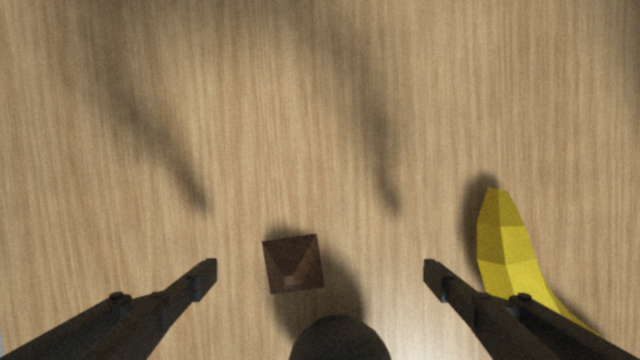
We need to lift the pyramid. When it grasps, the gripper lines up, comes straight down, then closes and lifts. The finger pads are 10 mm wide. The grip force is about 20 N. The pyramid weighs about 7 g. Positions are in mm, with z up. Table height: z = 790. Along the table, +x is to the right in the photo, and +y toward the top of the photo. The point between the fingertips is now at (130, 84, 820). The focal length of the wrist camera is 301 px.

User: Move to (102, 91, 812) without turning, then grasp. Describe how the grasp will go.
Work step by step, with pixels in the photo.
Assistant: Open fingertips: (172, 250) and (367, 251)
Their height above the table: 22 mm
Way in: clear.
Between the pads: nothing. They close 6 mm to the side of it.
Answer: The fingers miss it, and close on air.
